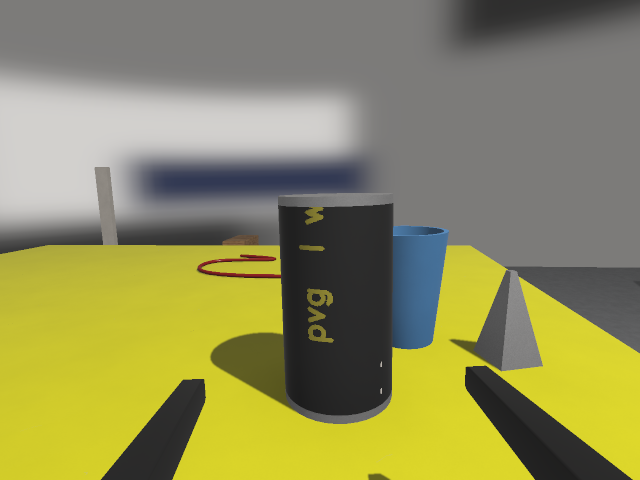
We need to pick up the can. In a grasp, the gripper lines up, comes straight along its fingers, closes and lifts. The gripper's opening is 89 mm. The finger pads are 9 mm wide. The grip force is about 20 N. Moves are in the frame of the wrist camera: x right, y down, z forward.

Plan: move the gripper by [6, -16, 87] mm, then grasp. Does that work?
Yes.
